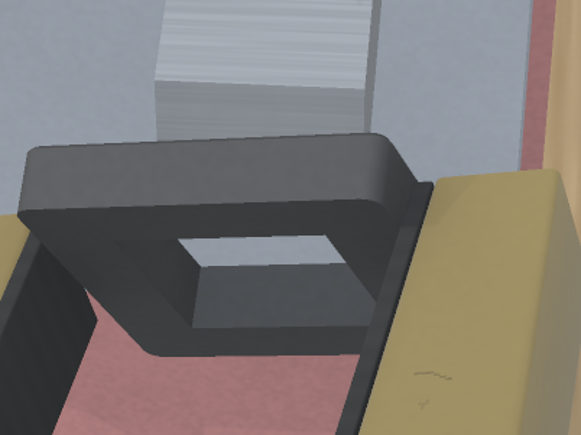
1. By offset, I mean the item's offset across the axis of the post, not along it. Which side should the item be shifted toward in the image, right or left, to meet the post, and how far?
Left, 0.7 mm

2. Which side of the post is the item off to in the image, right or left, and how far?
Right, 0.7 mm

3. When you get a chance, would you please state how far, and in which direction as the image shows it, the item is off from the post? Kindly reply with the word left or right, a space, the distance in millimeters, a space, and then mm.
right 0.7 mm

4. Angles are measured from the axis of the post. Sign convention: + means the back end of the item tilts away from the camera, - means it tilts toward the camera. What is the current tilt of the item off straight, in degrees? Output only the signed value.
+21

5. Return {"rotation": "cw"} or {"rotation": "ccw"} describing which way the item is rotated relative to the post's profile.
{"rotation": "ccw"}

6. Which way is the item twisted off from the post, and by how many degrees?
Counterclockwise, 17°

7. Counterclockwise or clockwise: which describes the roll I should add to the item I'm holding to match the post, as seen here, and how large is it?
Clockwise, 17°.
